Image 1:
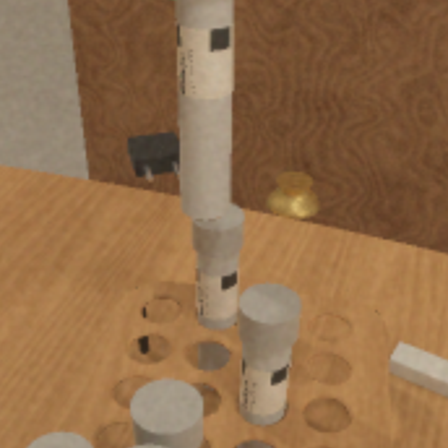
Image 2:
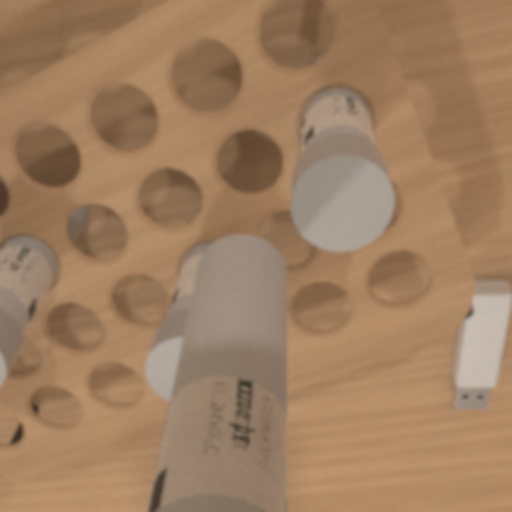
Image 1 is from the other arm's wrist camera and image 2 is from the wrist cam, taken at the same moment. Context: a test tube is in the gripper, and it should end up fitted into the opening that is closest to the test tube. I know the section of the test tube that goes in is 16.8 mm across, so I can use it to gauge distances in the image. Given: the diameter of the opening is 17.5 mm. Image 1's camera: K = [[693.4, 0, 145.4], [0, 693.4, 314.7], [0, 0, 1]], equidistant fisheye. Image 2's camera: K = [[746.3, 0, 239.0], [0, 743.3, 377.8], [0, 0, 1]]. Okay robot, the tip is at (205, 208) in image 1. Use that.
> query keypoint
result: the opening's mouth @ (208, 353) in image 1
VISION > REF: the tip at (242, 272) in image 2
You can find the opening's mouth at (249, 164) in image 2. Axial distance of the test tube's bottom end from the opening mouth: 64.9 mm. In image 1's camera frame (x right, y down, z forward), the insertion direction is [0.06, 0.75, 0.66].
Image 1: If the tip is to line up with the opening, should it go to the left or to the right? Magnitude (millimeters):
Right, 0.8 mm
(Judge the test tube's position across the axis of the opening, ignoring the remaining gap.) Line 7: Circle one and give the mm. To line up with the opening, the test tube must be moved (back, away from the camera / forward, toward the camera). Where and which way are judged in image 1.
Forward, toward the camera, 4.3 mm
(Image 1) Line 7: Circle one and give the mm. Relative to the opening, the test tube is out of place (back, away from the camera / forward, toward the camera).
Back, away from the camera, 4.3 mm
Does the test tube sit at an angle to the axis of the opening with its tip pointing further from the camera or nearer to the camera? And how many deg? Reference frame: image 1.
Nearer, 1 degree
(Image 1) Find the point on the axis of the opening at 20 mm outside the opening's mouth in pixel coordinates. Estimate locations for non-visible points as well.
(208, 315)
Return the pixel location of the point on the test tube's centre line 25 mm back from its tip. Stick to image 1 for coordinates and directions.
(205, 143)
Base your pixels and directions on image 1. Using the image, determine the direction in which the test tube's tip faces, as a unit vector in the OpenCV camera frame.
[0.04, 0.76, 0.64]
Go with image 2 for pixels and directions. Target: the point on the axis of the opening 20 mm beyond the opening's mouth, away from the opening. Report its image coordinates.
(243, 194)
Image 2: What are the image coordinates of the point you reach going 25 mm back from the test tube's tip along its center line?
(234, 347)
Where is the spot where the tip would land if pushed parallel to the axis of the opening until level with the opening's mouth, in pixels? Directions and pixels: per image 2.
(261, 152)
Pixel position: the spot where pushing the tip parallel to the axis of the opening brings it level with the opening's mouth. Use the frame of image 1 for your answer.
(206, 346)
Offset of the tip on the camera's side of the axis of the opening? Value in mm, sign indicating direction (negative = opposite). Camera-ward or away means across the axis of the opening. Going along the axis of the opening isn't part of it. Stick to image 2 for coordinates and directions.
+3.6
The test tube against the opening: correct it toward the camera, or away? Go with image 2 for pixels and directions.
away
